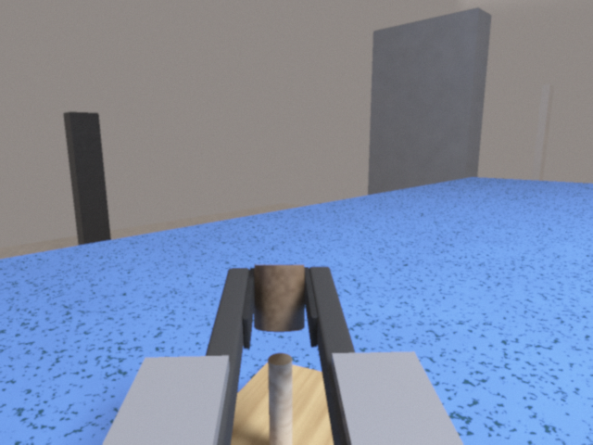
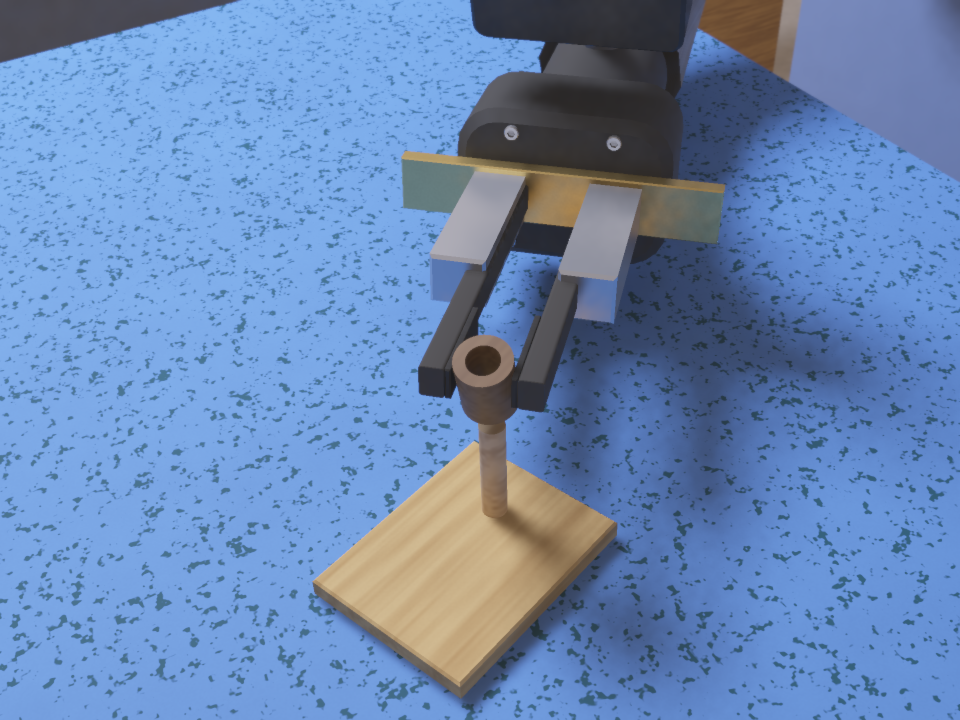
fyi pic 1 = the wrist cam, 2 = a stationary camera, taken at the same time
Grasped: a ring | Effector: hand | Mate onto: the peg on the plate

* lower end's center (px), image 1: x=279, y=327
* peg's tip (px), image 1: x=280, y=358
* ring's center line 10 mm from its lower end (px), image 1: x=279, y=295
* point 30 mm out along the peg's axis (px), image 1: x=278, y=269
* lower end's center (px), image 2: x=490, y=399
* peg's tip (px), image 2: x=491, y=424
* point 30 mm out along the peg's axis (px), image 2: x=489, y=342
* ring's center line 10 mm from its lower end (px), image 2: x=486, y=380
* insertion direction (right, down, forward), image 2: [0.03, 0.75, 0.66]
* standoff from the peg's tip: 10 mm
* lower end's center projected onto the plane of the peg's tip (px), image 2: x=491, y=426
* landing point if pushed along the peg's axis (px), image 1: x=279, y=357

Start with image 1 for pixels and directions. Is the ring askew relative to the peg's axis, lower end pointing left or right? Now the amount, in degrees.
1 degree left

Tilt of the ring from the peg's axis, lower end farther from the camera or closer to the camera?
closer

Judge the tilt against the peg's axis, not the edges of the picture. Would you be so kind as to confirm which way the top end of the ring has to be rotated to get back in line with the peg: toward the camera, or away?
Toward

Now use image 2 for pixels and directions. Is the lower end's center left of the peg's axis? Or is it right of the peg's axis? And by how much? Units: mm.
0 mm

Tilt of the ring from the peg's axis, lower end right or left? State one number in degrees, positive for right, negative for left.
+5
